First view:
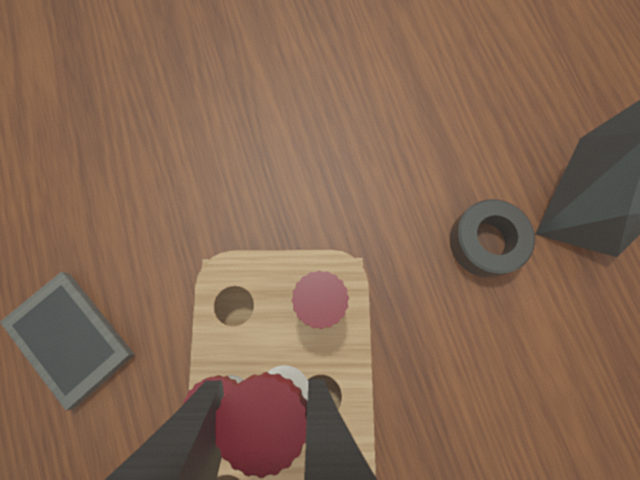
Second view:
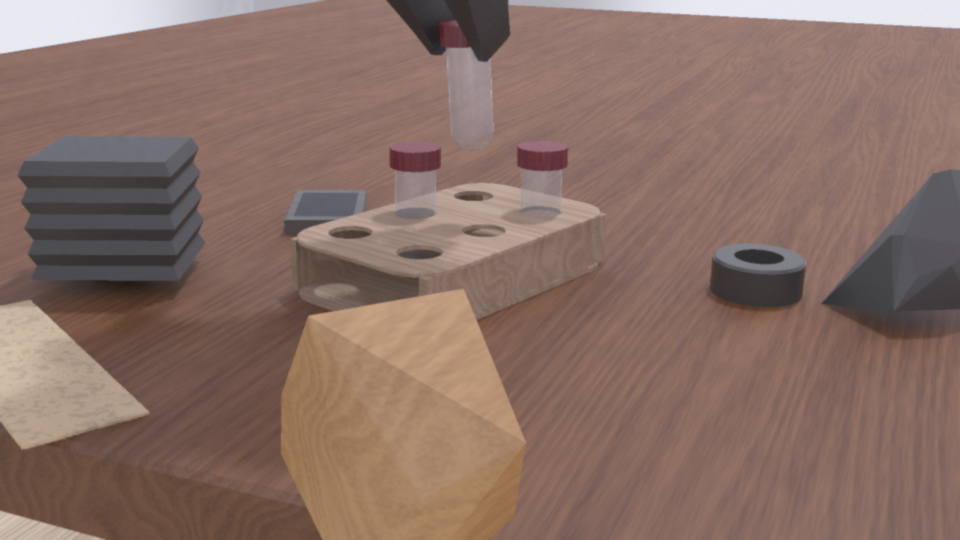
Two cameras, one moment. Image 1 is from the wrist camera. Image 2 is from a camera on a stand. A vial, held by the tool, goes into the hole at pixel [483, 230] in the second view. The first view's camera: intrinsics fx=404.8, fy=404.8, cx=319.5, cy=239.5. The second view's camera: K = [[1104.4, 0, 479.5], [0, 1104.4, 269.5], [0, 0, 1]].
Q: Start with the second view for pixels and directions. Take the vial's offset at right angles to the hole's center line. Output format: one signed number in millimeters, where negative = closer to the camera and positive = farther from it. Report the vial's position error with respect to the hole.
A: 12.2
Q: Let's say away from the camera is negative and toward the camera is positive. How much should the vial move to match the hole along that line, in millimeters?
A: +12.2 mm
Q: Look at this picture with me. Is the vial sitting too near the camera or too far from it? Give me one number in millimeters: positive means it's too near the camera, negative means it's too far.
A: -12.2 mm
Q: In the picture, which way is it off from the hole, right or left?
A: left
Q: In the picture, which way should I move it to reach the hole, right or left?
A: right
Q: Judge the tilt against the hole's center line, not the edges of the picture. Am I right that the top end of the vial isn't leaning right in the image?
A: Yes
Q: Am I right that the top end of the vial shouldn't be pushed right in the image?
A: No
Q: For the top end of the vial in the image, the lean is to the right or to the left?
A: left
